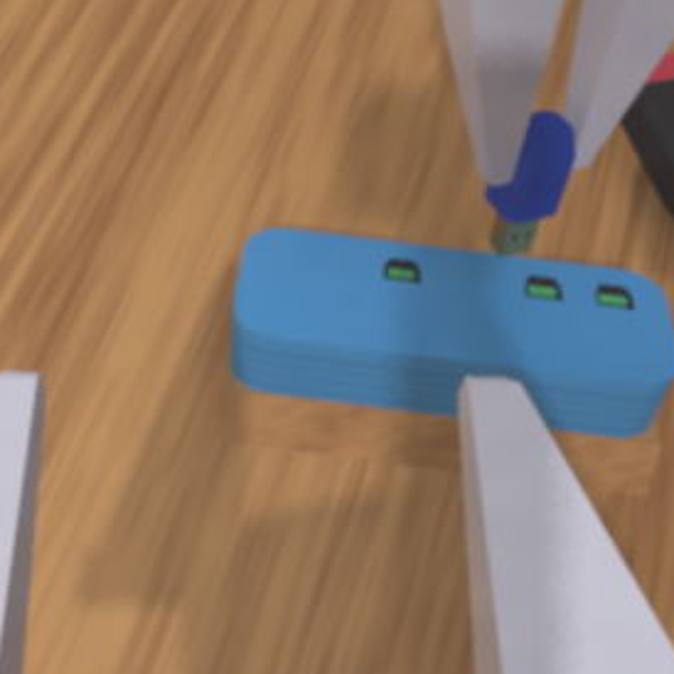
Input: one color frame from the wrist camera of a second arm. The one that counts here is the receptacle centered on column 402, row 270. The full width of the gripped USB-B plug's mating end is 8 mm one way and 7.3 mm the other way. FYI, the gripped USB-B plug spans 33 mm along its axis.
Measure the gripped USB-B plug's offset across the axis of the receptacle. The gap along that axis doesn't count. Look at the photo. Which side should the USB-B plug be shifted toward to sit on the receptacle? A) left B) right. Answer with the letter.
A
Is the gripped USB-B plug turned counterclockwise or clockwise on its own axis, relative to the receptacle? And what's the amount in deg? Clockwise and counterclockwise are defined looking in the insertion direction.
counterclockwise, 27°
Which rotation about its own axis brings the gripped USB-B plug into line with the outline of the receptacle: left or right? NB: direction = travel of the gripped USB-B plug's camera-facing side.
left
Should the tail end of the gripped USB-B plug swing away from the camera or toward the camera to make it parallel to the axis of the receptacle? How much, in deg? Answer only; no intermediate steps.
toward, 1°
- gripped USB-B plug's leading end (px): (507, 245)
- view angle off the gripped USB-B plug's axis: 53°
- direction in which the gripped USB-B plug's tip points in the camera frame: [-0.07, 0.69, 0.72]
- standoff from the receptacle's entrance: 9.7 mm
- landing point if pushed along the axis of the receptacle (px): (497, 277)
